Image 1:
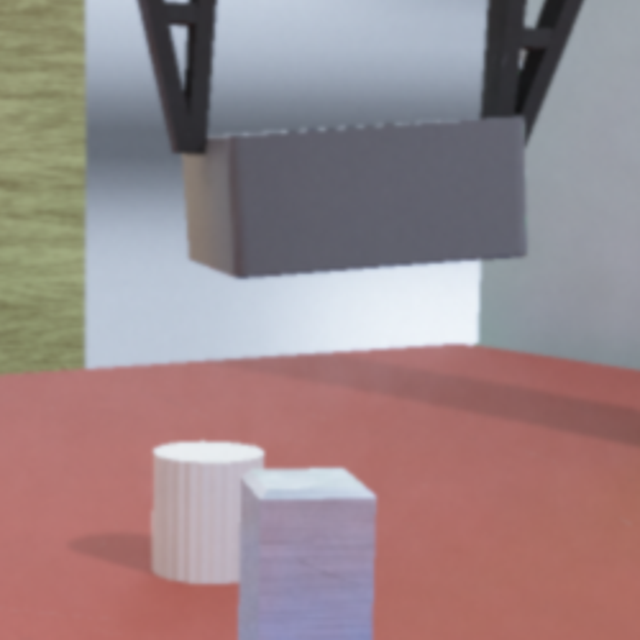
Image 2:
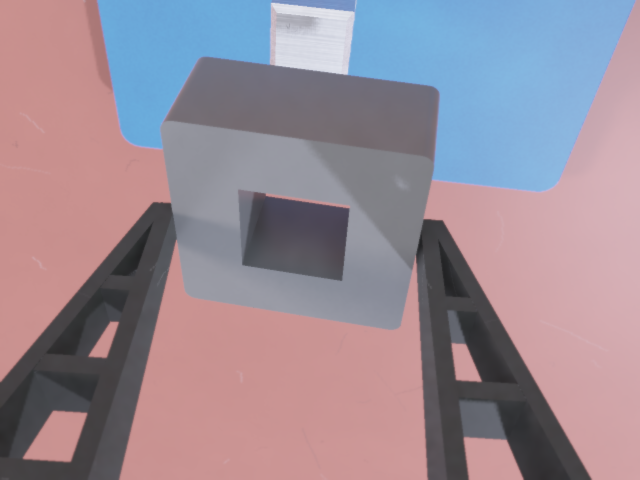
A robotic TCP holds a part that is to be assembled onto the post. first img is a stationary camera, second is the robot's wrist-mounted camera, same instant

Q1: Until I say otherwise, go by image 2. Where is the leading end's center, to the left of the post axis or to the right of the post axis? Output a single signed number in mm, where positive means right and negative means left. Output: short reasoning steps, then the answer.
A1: Leading end at (312, 166), post at (309, 48)
Gap along the axis ≈ 29.5 mm
Pushed straight on, it lands at (328, 69)
Its miss has a component of 22.1 px right
Scale that way ≈ 5.25 px/mm
Offset = 22.1 / 5.25 = 4.2 mm
Answer: 4.2

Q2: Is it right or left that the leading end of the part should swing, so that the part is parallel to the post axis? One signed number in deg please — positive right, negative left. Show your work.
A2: Leading end at (312, 166)
10 mm back along its center line: (300, 207)
If it were straight, that would be at (305, 208)
The difference has a component of 4.7 px left
At about 6.55 px/mm, that's 4.7 / 6.55 = 0.7 mm
Its tail end leans asin(0.7 / 10) = 4° that way, so its leading end points right
Answer: -4

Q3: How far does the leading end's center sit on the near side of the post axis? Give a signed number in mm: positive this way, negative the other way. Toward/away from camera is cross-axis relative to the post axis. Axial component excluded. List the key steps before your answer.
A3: Image 2: leading end at (312, 166), post at (309, 48)
Image 1: leading end at (347, 258), post at (306, 478)
Let g be the gap along the axis, d the offset away from image 2's camera, and s the offset to the right in image 2
s ≈ 4.2 mm
In image 2 it looks 18.0 mm out along the axis: 0.51 g + 0.86 d - 0.03 s = 18.0
In image 1 it looks 28.4 mm out along the axis: 0.98 g - 0.19 d + 0.02 s = 28.4
Solving: g = 29.6 mm, d = 3.5 mm
Answer: -3.5

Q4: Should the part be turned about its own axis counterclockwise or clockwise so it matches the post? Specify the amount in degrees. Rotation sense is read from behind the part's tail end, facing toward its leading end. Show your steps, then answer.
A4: Across its leading end, its midline runs from (205, 151) to (422, 182)
Matched to the post, that would run from (204, 149) to (422, 184)
So it's rolled about 1° counterclockwise
Answer: Clockwise, 1 deg
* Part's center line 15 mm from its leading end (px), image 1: (342, 139)
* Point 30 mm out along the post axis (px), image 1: (311, 252)
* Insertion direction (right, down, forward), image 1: [-0.01, 0.99, 0.17]
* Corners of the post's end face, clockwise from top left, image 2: (276, 12), (346, 20), (340, 81), (275, 74)
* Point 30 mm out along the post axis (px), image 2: (289, 146)
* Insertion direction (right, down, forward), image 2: [0.10, -0.72, 0.69]
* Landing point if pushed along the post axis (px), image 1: (341, 483)
